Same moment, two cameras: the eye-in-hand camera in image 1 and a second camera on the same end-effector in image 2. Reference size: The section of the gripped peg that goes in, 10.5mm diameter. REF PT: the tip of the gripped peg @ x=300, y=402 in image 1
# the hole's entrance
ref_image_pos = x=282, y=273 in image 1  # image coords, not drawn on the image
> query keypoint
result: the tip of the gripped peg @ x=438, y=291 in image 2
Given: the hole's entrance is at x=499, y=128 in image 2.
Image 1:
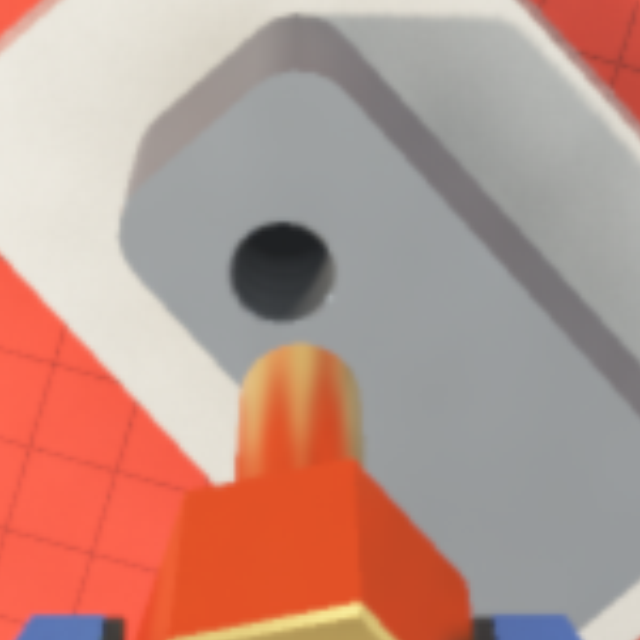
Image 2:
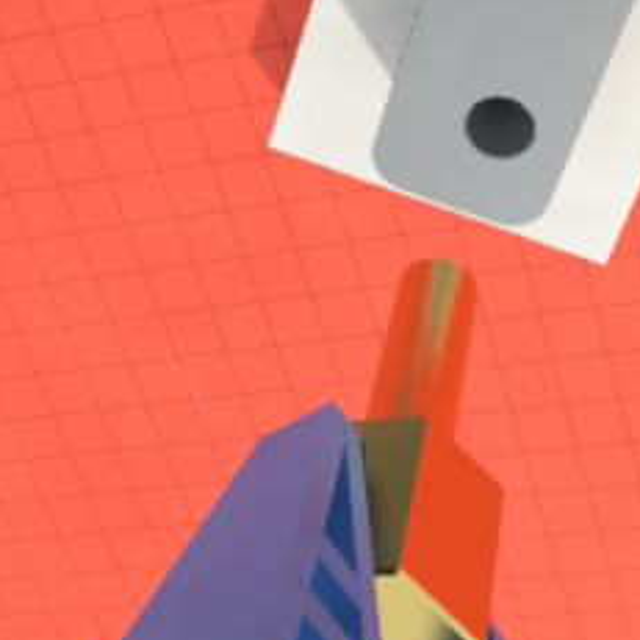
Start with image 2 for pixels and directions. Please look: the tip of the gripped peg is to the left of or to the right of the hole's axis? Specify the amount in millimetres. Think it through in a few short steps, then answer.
Tip at x=438, y=291, hole at x=499, y=128
Gap along the axis ≈ 41.1 mm
Pushed straight in, it lands at x=472, y=127
Its miss has a component of 26.8 px to the left
Scale that way ≈ 6.44 px/mm
Offset = 26.8 / 6.44 = 4.2 mm
=> 4.2 mm left
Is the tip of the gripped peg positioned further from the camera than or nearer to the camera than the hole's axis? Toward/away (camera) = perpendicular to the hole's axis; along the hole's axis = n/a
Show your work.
Image 2: tip at x=438, y=291, hole at x=499, y=128
Image 1: tip at x=300, y=402, hole at x=282, y=273
Let g be the gap along the axis, d the offset away from image 2's camera, and s the offset to the right in image 2
s ≈ -4.2 mm
In image 2 it looks 22.2 mm out along the axis: 0.52 g + 0.85 d + 0.02 s = 22.2
In image 1 it looks 10.7 mm out along the axis: 0.35 g - 0.58 d + 0.74 s = 10.7
Solving: g = 41.2 mm, d = 1.0 mm
=> Further
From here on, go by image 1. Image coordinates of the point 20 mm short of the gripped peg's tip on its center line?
x=299, y=511
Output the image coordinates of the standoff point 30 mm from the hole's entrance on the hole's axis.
x=279, y=392
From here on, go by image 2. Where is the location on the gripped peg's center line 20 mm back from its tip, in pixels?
x=416, y=397
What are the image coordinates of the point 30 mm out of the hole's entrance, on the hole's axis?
x=479, y=242
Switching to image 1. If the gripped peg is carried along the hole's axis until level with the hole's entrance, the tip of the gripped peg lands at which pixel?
x=301, y=238
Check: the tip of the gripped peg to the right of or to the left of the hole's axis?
Right
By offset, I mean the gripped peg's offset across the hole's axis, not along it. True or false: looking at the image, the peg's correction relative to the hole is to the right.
False
